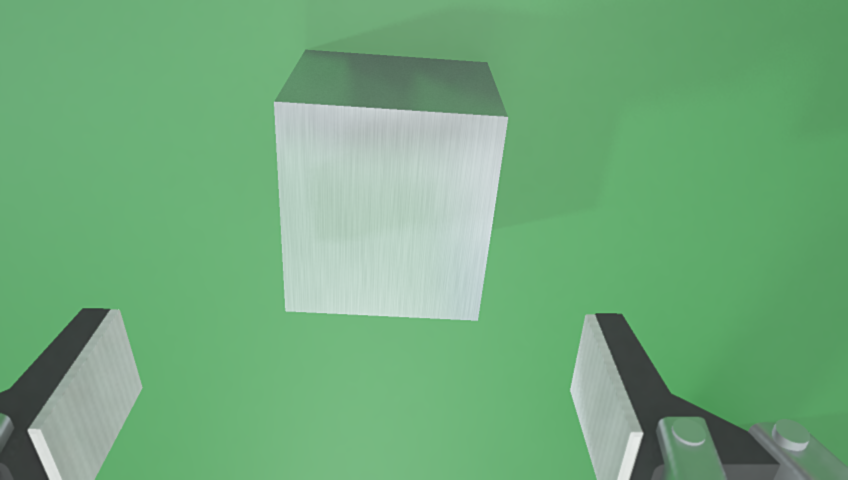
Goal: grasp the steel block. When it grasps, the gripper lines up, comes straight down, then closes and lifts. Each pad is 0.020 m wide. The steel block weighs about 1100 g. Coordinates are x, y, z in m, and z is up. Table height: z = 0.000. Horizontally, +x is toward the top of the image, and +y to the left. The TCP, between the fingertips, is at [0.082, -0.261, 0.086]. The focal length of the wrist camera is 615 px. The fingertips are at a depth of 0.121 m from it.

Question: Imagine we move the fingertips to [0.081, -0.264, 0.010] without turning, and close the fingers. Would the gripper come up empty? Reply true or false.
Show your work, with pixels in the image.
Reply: Open fingertips: [241, 179] and [528, 184]
Their height above the table: 0.010 m
Way in: clear.
The fingers overlap it by 0.036 m from their tips.
Width at the pads: 0.053 m
Once gripped, the pads press on it head-on.
Weight: about 1100 g
Center of mass: [389, 182], 0.006 m horizontally from the middle of where it's gripped
The pads can hold that.
Answer: false

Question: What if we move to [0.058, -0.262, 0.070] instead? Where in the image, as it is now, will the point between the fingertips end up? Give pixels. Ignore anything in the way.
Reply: [372, 381]

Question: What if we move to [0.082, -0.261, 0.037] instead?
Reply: [371, 226]

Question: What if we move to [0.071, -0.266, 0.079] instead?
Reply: [382, 366]

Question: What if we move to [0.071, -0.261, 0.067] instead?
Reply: [366, 330]
